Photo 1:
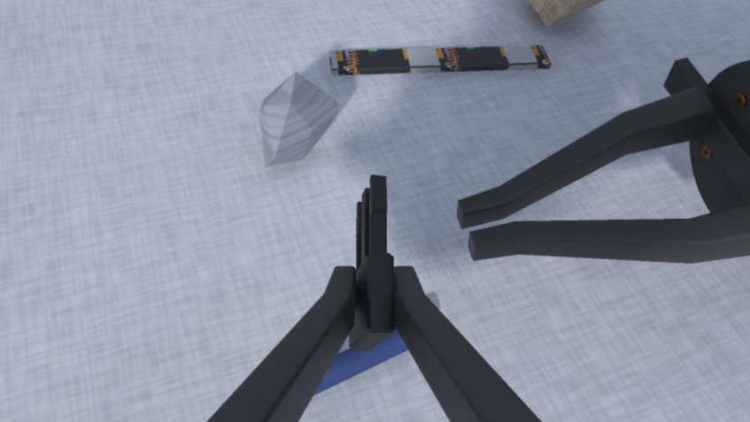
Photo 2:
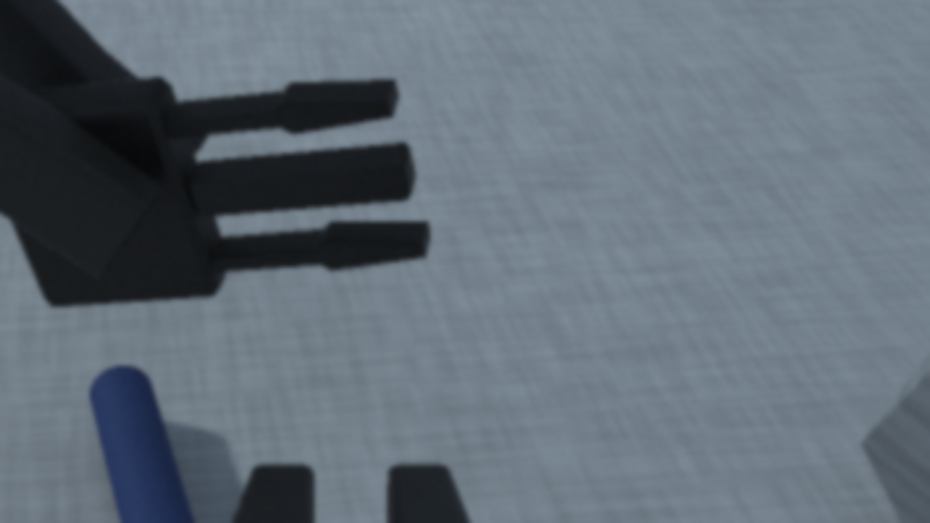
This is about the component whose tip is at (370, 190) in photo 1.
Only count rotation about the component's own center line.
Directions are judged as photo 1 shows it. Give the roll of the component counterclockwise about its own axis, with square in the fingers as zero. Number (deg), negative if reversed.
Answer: -14.0
